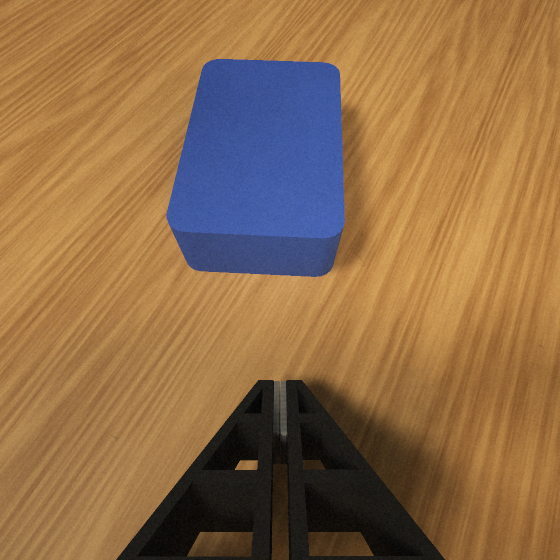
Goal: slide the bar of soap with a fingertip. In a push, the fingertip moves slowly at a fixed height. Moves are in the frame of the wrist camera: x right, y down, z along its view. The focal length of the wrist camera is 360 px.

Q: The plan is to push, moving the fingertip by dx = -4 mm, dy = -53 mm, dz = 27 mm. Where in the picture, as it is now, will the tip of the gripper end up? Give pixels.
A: (269, 224)

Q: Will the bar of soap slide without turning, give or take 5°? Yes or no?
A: Yes

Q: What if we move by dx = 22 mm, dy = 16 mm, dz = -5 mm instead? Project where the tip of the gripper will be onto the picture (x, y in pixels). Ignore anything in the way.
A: (362, 459)

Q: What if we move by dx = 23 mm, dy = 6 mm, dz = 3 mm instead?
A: (356, 410)
